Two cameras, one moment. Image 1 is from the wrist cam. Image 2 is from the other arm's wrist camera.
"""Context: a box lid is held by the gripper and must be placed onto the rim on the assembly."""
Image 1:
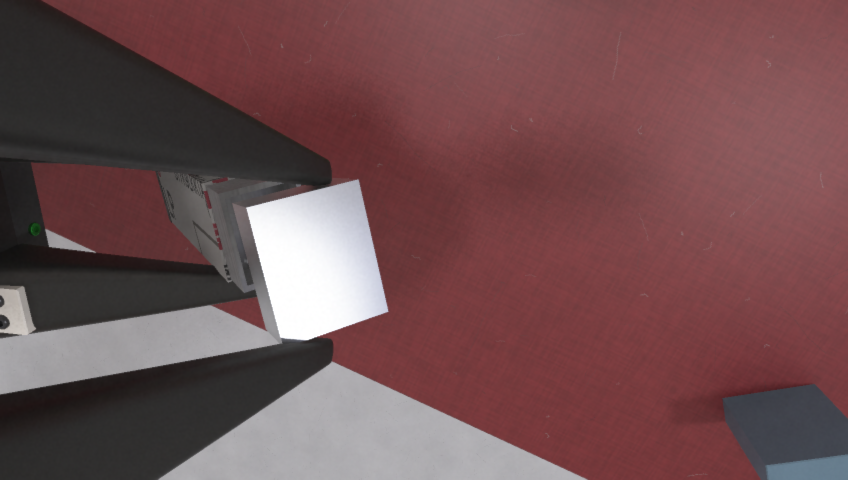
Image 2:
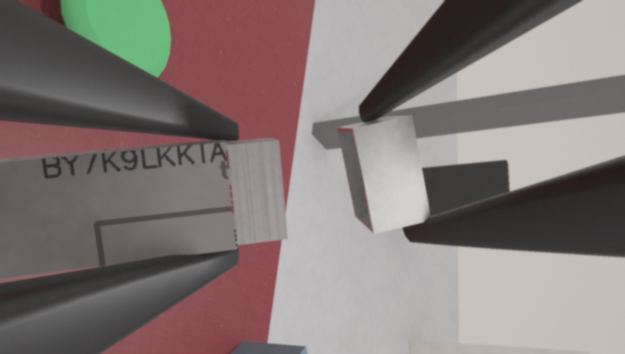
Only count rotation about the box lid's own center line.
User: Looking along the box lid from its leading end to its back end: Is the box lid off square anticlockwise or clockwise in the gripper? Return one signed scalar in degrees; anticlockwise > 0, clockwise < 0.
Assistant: -15.2
